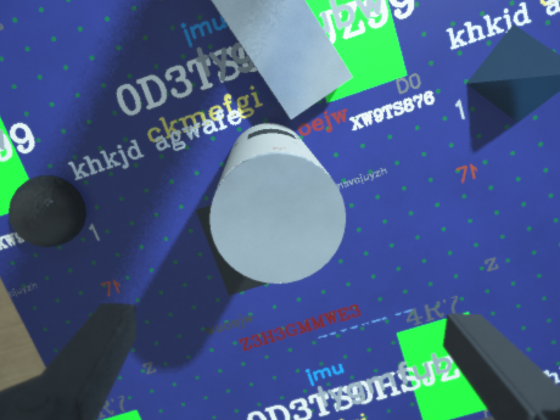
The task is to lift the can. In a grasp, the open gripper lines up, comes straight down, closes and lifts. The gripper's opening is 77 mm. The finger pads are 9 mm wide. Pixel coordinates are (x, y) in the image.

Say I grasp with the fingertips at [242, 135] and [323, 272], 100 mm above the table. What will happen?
It's held firmly, and lifts cleanly.
